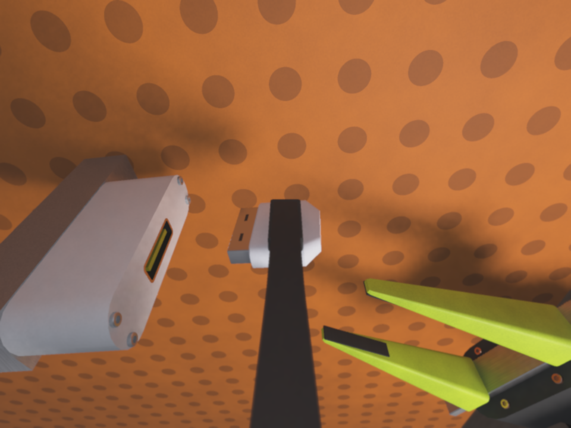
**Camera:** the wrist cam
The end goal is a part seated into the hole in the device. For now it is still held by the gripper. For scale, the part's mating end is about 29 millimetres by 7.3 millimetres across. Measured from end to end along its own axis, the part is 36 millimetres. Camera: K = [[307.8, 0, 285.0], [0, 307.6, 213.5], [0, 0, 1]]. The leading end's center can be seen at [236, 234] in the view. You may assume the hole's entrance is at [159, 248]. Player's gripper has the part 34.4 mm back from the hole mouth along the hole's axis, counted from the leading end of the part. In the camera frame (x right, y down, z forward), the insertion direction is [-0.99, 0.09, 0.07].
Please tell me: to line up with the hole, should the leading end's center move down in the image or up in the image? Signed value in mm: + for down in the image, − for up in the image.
3.4
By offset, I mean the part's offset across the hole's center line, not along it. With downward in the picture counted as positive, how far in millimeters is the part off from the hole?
-3.4 mm
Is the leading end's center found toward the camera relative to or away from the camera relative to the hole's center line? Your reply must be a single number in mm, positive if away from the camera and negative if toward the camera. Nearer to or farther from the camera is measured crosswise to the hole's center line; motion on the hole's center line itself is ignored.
-0.9
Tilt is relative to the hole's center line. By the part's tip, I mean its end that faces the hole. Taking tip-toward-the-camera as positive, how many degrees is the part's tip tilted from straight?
-4 degrees
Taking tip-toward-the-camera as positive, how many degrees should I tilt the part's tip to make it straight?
4 degrees
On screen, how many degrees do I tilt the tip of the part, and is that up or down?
2°, down
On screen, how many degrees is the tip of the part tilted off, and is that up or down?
2°, up
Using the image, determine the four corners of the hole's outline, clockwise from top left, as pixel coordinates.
[166, 219], [172, 231], [152, 281], [144, 268]
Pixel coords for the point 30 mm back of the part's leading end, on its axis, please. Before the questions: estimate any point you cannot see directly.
[306, 230]
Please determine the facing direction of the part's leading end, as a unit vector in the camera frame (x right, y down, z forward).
[-0.99, 0.06, 0.13]
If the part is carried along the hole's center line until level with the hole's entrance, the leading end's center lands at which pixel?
[158, 240]
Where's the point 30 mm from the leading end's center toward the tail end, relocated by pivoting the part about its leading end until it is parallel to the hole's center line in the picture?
[306, 228]
